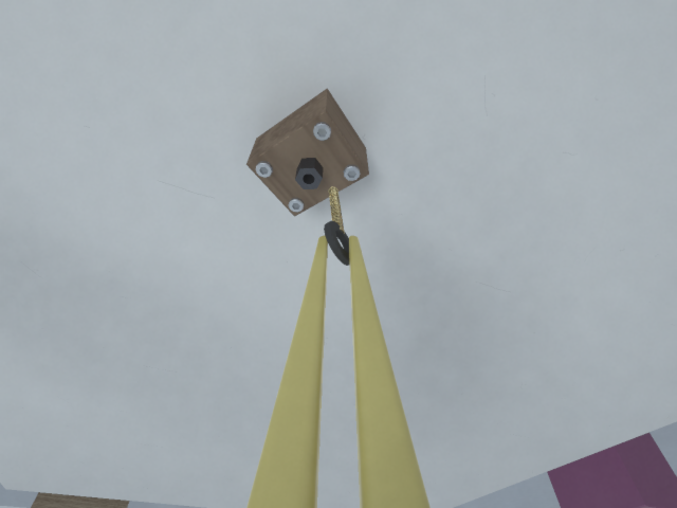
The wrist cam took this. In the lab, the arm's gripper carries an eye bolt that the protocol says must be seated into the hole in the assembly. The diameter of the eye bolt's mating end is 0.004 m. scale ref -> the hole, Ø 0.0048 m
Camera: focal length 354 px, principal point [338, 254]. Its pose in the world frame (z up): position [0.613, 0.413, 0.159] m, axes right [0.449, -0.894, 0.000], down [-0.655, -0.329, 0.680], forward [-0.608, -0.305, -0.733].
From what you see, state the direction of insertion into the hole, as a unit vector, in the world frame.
[0.00, 0.00, -1.00]
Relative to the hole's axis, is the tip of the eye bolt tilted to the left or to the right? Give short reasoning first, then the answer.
Tip at [333, 190]
30 mm back along its center line: [339, 237]
If it were straight, that would be at [332, 237]
The difference has a component of 7.3 px to the right
At about 2.86 px/mm, that's 7.3 / 2.86 = 2.6 mm
Its back end leans asin(2.6 / 30) = 5° that way, so its tip points to the left
=> left
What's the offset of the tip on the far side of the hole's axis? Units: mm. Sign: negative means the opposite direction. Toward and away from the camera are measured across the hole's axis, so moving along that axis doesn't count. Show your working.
Tip at [333, 190], hole at [308, 179]
Gap along the axis ≈ 0.9 mm
Pushed straight in, it lands at [333, 189]
Its miss has a component of 8.2 px further from the camera
Scale that way ≈ 2.12 px/mm
Offset = 8.2 / 2.12 = 3.9 mm
=> +3.9
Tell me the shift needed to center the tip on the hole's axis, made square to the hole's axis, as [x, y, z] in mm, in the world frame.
[-0.2, 11.0, 0.0]
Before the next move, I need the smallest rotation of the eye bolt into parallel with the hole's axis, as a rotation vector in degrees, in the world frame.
[-4, -2, 0]
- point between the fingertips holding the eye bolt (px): [338, 243]
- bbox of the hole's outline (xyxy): [302, 173, 314, 184]
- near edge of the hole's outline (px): [308, 173]
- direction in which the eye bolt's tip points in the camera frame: [-0.09, -0.68, 0.73]
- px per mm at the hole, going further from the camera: 2.2
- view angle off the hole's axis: 31 degrees
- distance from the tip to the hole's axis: 11.0 mm
